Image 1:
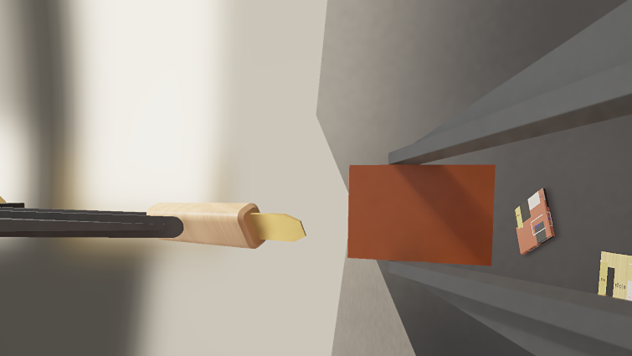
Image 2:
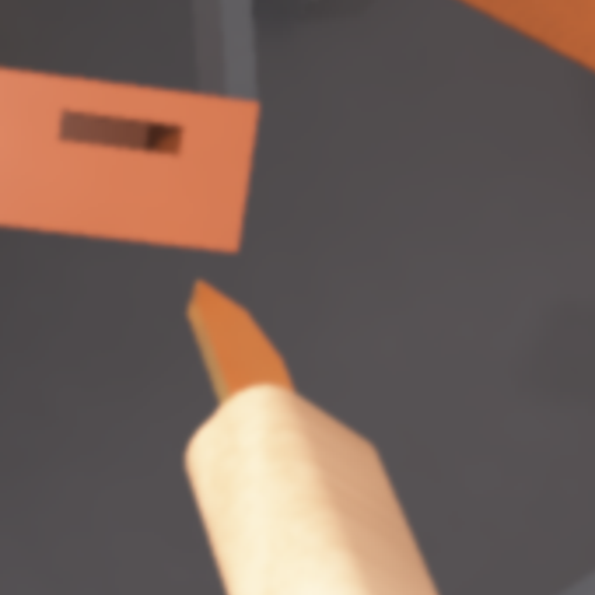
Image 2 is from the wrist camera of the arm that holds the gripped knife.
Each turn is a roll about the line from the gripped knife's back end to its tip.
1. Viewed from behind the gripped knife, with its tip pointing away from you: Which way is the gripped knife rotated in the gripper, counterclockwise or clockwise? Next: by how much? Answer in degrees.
27° clockwise
